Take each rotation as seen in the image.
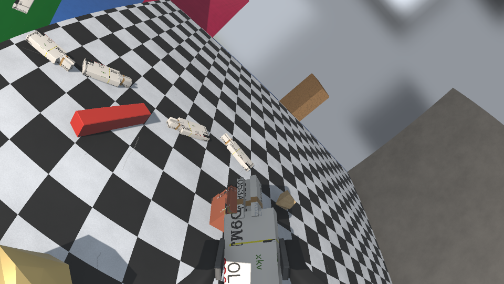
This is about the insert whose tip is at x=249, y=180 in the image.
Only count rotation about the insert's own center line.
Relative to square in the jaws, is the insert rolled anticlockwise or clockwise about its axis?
anticlockwise
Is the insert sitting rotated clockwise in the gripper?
no
